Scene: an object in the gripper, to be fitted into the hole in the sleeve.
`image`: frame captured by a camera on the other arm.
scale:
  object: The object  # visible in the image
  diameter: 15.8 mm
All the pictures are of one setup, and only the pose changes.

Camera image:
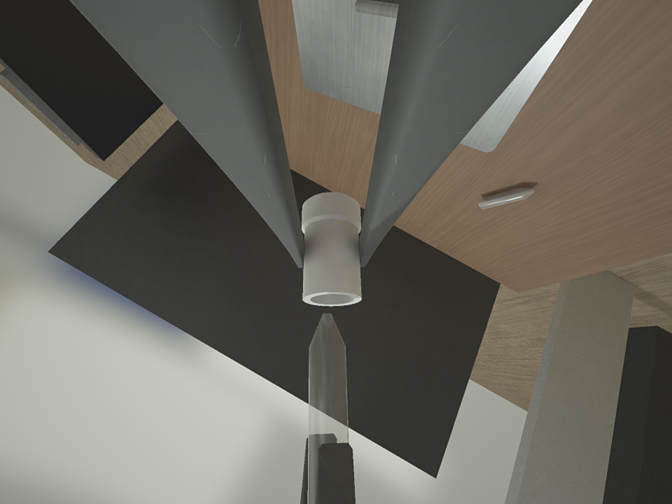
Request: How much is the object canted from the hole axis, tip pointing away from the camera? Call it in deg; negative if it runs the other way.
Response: -2

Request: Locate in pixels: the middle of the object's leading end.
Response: (327, 313)

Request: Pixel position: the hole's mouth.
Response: (332, 299)

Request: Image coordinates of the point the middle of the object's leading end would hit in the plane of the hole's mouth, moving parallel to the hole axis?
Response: (326, 301)

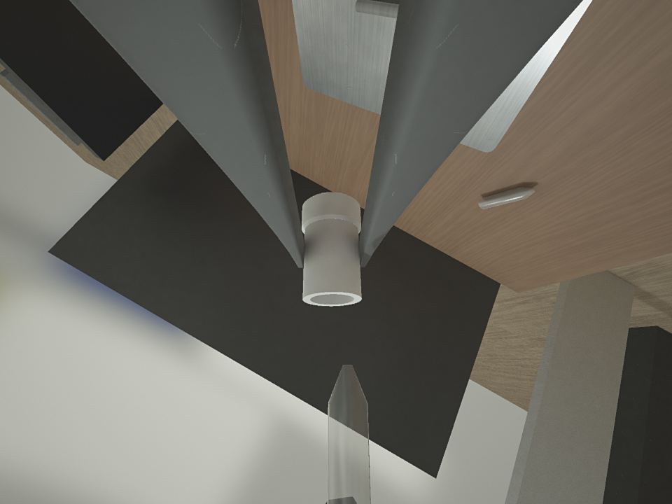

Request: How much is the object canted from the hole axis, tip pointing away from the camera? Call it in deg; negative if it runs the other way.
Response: -3

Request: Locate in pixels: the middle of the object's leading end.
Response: (347, 365)

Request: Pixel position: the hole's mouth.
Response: (332, 299)

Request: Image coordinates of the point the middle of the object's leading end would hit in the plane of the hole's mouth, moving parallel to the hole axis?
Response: (345, 300)

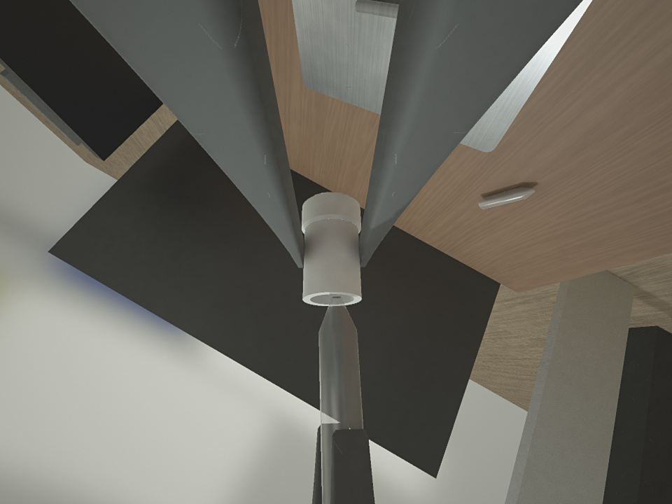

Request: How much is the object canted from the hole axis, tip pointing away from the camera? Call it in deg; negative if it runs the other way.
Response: -2

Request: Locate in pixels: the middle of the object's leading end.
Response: (336, 297)

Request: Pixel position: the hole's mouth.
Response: (332, 299)

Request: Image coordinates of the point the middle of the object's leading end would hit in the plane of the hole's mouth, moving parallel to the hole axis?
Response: (336, 296)

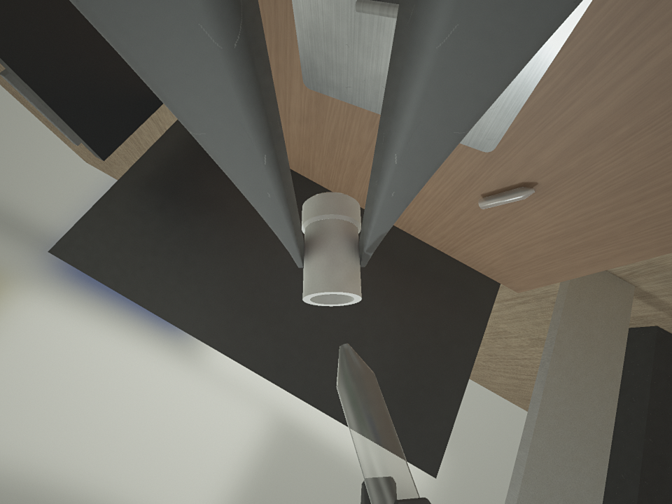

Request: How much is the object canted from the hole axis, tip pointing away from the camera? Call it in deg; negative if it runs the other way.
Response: 10

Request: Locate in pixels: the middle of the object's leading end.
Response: (343, 345)

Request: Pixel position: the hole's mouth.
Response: (332, 299)

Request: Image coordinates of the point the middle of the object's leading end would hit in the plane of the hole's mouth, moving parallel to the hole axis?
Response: (342, 299)

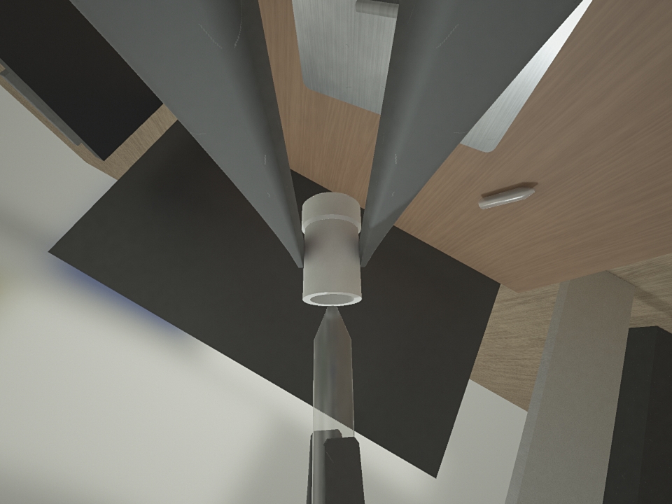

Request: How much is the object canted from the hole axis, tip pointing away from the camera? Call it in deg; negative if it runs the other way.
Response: 0

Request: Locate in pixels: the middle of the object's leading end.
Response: (332, 306)

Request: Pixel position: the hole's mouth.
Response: (332, 299)

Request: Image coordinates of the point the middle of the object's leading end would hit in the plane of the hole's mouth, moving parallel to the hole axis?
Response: (332, 299)

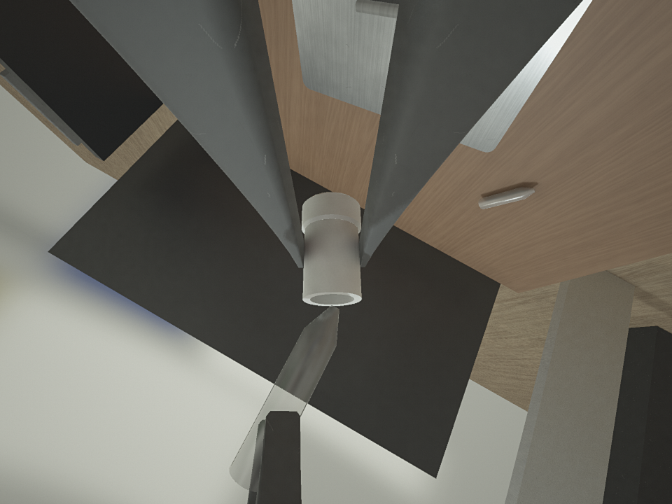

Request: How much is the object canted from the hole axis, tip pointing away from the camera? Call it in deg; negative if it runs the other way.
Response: -6

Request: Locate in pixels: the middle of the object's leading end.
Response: (335, 307)

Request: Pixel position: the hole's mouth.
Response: (332, 299)

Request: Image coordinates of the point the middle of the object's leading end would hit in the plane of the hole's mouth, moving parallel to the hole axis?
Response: (335, 300)

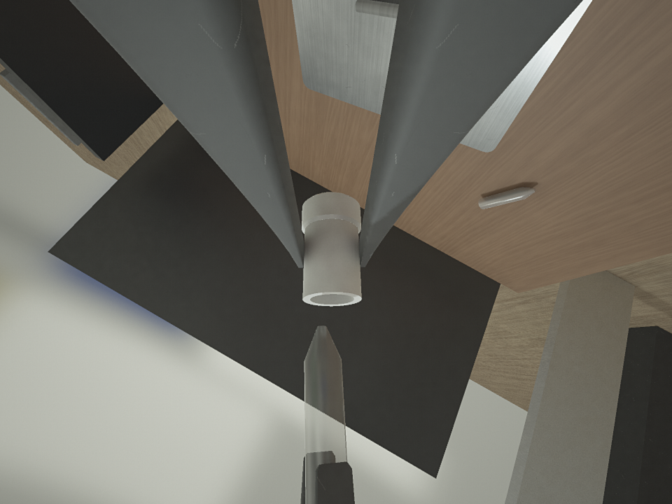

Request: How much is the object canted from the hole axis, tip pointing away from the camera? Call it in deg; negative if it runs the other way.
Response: 2

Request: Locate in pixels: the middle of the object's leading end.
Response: (321, 326)

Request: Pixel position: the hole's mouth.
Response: (332, 299)

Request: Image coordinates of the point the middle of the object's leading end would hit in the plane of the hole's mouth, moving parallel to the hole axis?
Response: (321, 301)

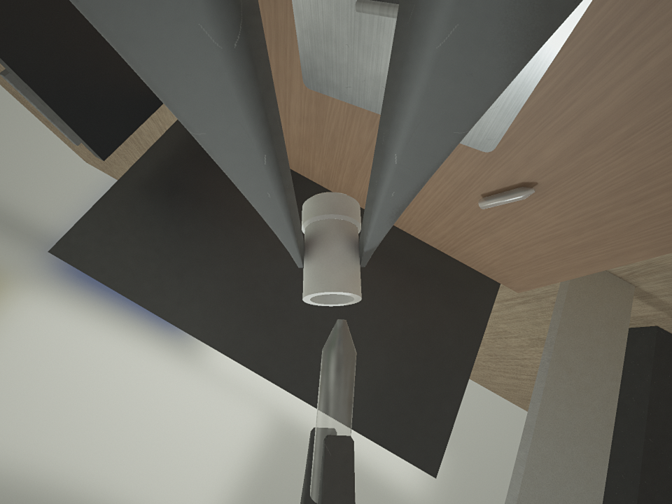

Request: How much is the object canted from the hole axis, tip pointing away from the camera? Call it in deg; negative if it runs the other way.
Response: -13

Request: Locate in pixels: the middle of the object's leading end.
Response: (341, 319)

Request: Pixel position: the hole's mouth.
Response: (332, 299)

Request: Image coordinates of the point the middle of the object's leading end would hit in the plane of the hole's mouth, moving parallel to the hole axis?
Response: (341, 304)
